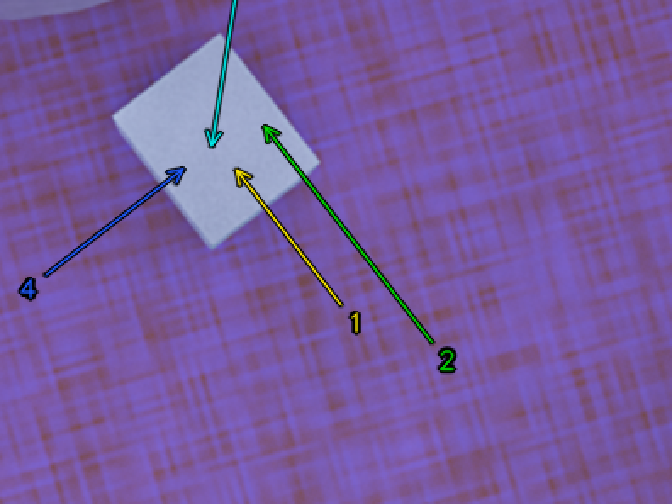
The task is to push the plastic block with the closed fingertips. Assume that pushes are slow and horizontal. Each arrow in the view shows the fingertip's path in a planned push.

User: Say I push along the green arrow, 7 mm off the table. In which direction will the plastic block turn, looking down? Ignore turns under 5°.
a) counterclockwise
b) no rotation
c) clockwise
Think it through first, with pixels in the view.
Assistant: The push goes from (432, 342) to (265, 126).
In the view, it goes mostly up.
The center of mass is at (215, 146).
The push's line passes right of the center of mass.
Pushing up, right of the center of mass, turns it counterclockwise.
Answer: a
